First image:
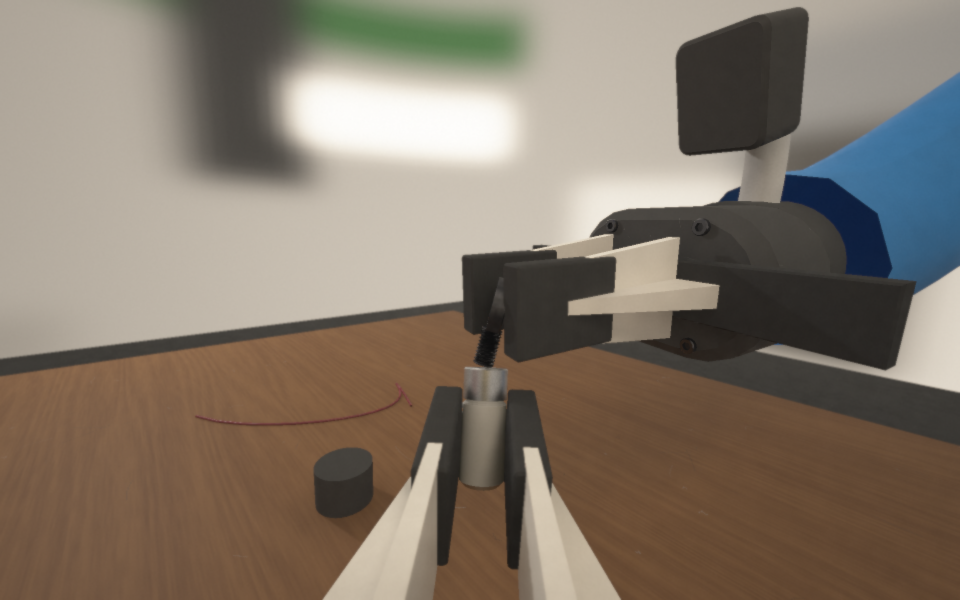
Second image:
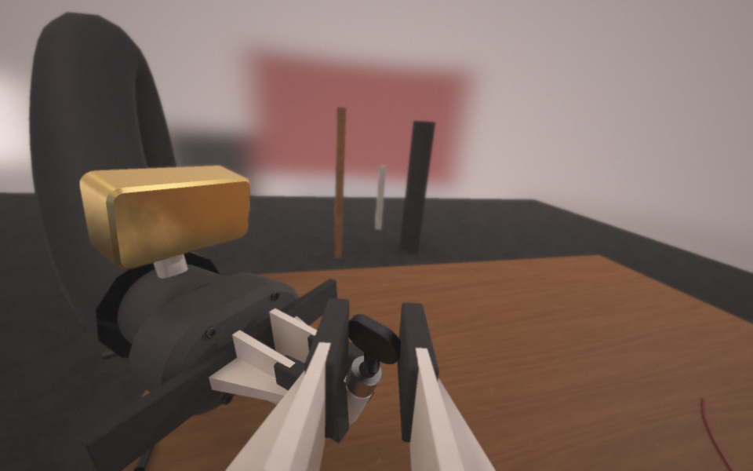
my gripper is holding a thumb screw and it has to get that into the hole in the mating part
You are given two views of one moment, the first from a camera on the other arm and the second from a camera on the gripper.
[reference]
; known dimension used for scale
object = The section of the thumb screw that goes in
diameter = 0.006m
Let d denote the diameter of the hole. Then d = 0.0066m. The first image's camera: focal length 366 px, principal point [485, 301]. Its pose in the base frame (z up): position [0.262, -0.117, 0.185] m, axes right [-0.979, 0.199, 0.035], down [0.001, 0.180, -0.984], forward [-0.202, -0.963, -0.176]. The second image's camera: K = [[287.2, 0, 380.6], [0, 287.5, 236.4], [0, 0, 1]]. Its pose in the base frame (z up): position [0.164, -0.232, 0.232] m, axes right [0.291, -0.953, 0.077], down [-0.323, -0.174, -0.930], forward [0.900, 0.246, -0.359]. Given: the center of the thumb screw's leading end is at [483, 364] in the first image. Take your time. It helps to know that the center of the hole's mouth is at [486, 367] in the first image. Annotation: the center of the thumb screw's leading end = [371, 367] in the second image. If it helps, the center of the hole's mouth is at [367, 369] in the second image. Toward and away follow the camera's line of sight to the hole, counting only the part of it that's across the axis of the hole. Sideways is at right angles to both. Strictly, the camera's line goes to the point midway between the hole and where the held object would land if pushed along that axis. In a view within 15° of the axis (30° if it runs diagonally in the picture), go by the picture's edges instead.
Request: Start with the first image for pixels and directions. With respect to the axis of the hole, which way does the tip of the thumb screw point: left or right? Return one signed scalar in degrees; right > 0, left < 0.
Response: -12
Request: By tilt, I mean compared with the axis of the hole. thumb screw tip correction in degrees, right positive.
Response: 12
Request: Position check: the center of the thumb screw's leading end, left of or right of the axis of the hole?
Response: left
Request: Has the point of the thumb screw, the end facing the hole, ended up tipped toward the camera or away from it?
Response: Away from it
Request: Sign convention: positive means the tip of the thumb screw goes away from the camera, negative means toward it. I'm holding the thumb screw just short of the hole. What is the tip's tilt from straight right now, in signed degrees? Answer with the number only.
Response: 13
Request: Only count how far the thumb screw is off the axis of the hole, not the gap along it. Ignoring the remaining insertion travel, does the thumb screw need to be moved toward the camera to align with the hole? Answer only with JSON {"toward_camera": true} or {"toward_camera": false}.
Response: {"toward_camera": true}
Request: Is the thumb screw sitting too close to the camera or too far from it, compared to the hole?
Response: Too far
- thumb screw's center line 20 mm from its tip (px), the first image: [501, 293]
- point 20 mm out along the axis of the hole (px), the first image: [489, 295]
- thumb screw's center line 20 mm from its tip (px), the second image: [373, 333]
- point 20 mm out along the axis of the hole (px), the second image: [386, 334]
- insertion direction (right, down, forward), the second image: [-0.34, 0.81, 0.48]
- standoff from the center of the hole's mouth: 1 mm
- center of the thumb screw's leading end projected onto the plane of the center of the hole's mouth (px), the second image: [370, 369]
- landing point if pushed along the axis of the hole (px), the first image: [483, 367]
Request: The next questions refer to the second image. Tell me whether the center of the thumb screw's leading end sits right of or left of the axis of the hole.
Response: right
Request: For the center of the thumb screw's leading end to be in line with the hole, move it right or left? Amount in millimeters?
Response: left, 1 mm
